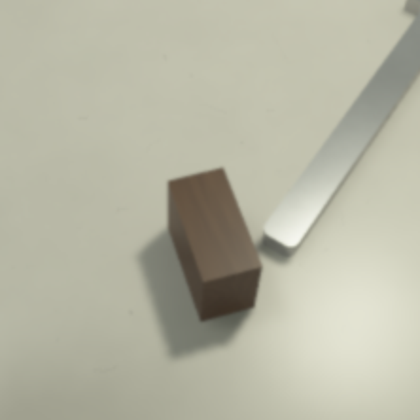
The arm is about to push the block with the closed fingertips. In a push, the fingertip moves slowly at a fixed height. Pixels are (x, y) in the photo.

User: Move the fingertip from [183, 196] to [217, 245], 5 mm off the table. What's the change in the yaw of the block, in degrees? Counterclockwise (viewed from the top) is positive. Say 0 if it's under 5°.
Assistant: -14
